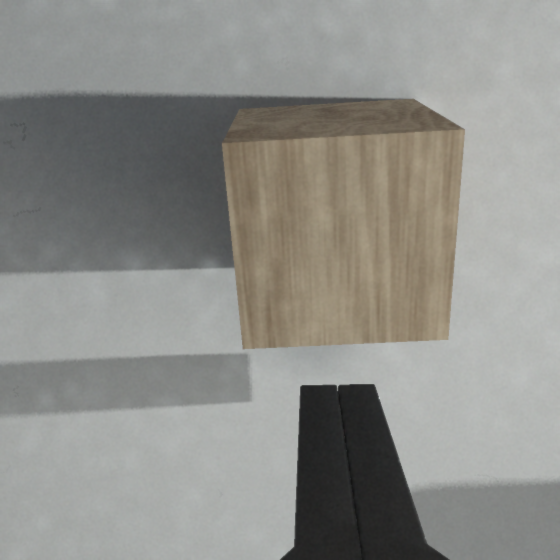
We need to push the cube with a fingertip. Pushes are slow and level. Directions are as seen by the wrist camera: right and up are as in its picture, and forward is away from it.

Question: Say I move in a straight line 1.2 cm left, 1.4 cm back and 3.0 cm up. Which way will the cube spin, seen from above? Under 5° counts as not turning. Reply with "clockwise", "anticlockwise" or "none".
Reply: clockwise

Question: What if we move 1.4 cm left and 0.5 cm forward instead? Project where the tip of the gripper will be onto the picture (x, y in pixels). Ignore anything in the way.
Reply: (275, 405)
